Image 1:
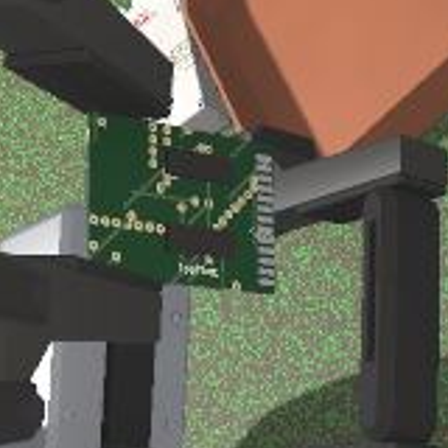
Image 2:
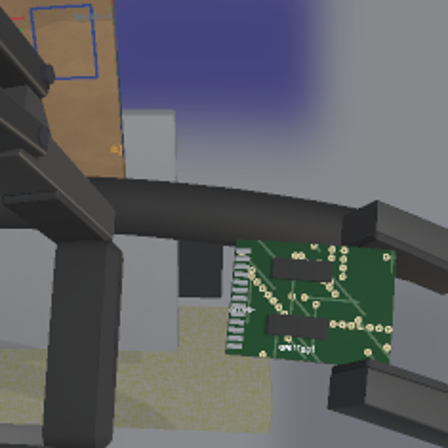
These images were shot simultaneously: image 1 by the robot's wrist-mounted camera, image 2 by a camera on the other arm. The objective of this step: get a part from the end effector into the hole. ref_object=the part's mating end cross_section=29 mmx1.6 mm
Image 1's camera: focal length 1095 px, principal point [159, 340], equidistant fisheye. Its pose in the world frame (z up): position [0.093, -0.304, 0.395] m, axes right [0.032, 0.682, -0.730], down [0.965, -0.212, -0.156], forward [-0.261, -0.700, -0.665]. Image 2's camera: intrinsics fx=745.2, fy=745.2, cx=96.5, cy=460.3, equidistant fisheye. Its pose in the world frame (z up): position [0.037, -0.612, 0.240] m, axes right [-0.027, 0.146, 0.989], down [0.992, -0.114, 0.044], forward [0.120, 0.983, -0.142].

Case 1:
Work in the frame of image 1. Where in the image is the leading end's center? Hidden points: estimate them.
[272, 219]
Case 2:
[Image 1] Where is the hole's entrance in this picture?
[371, 290]
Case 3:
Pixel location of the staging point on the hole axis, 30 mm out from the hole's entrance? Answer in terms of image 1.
[259, 265]
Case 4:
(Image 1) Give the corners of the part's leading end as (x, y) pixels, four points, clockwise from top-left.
[267, 147], [272, 145], [276, 293], [271, 295]
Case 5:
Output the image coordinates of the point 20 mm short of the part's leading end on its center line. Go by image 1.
[183, 205]
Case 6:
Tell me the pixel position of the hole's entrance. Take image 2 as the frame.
[116, 329]
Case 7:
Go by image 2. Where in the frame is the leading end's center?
[231, 296]
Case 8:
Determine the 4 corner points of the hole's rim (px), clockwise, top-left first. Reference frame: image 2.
[119, 272], [121, 274], [114, 388], [112, 387]
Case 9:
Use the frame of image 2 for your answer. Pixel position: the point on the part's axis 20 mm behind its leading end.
[312, 302]
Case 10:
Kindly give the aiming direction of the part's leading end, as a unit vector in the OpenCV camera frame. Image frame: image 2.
[-0.94, -0.12, 0.33]
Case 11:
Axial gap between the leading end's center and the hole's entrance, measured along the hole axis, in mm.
28 mm
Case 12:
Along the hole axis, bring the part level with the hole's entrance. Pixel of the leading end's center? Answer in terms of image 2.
[120, 295]
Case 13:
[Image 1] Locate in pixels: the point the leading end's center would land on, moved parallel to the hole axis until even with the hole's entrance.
[375, 246]
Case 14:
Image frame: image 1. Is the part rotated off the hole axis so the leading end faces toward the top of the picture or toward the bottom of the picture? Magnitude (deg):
4° up
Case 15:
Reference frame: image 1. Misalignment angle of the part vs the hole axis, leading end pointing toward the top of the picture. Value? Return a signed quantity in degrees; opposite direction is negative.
4
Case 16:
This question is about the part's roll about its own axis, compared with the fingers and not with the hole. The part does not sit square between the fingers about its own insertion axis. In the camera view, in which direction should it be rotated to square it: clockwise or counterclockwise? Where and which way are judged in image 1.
Clockwise
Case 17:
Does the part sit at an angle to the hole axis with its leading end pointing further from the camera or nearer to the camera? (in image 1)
nearer
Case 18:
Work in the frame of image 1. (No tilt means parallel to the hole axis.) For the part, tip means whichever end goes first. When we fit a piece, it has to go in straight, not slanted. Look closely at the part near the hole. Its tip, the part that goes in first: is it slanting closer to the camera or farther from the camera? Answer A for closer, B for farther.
A
